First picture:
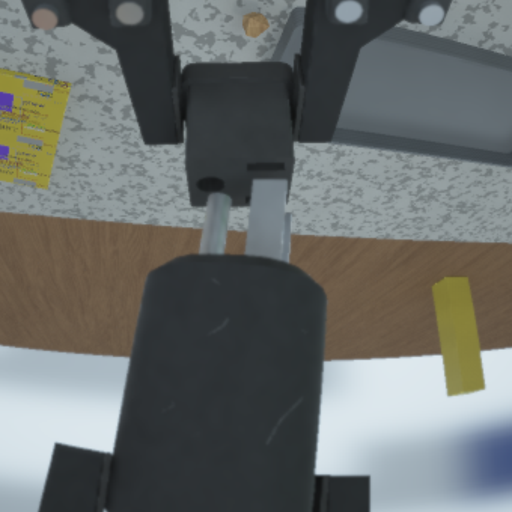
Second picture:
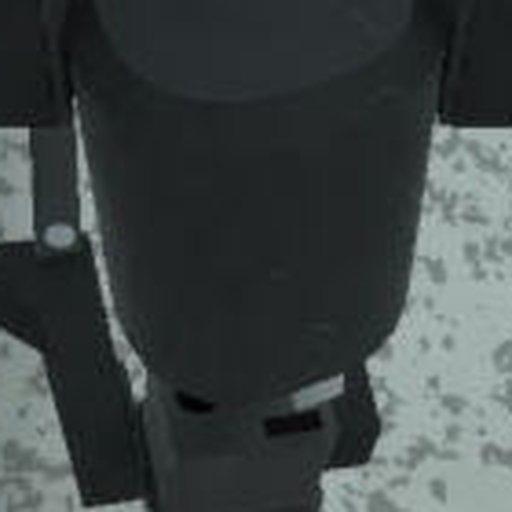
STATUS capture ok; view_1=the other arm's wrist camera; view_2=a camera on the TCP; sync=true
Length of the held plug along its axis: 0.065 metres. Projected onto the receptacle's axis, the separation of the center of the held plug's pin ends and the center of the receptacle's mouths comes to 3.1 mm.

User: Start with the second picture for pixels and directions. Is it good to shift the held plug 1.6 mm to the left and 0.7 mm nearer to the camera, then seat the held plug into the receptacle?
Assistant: No. Swing the held plug's rear end 7 degrees to the right and 3 degrees further from the camera, pivoting on its tip. Turn it 10 degrees clockwise, as seen from its rear end. Then make that move, and slide it straight in.
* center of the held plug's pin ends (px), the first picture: (248, 197)
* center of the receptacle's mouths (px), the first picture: (239, 184)
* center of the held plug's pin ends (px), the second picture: (258, 372)
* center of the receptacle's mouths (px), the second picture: (242, 386)
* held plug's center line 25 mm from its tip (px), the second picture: (257, 259)
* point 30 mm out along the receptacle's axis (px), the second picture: (274, 247)
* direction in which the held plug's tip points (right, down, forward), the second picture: [0.05, 0.62, 0.79]
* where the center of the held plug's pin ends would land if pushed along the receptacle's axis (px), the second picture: (255, 385)
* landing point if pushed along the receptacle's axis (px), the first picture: (248, 184)
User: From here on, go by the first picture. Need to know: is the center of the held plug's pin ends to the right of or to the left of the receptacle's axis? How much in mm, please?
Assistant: 1.7 mm right
